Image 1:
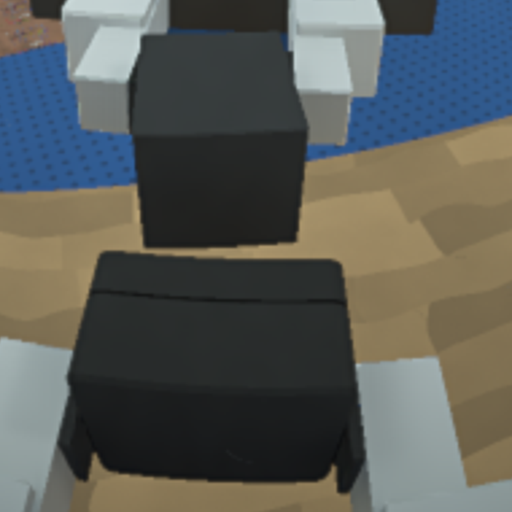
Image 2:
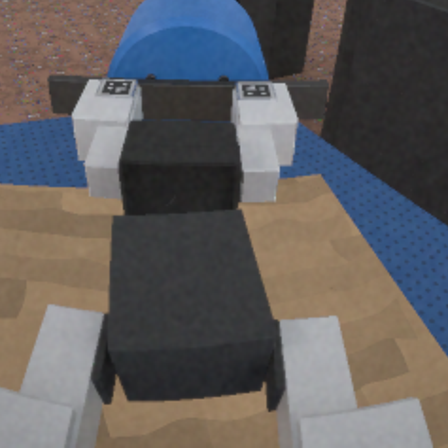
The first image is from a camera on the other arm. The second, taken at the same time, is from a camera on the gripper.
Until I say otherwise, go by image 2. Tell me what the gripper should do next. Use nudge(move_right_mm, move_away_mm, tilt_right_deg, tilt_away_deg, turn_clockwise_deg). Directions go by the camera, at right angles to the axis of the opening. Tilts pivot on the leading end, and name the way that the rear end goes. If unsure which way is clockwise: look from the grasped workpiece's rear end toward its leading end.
nudge(-0.6, 7.3, -7, 0, 0)
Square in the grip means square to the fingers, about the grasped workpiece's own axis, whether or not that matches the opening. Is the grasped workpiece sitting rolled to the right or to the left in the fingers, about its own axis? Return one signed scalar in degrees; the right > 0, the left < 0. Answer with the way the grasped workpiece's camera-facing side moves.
0
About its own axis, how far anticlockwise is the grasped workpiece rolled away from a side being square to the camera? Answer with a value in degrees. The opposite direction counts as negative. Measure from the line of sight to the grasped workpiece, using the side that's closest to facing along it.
-2
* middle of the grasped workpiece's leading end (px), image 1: (221, 196)
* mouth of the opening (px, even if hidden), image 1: (219, 324)
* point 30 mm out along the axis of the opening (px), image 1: (226, 208)
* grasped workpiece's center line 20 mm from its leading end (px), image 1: (214, 135)
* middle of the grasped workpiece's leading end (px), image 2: (178, 252)
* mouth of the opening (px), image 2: (179, 205)
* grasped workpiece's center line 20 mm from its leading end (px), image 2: (185, 311)
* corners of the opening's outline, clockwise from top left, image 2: (121, 163), (236, 166), (230, 240), (131, 237)
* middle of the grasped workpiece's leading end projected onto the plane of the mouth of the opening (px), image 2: (182, 190)
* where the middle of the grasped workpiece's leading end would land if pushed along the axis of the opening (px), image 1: (213, 301)
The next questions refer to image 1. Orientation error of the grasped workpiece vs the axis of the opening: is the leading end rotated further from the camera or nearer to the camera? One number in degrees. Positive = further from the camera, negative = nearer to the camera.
0
